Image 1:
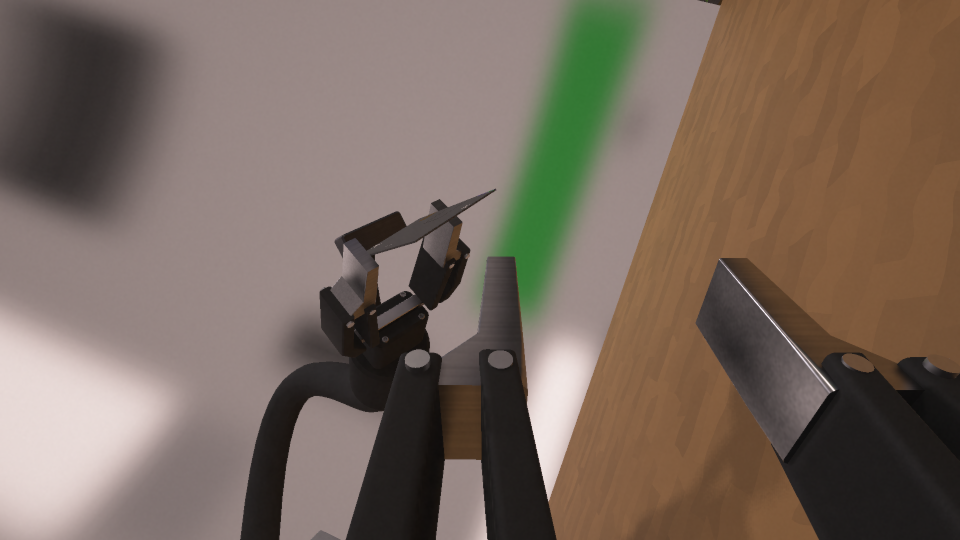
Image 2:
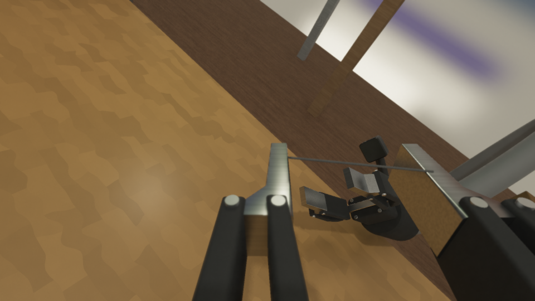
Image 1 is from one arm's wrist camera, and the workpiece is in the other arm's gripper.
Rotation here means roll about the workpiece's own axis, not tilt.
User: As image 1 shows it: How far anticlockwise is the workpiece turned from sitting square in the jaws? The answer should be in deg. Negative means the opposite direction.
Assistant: 5
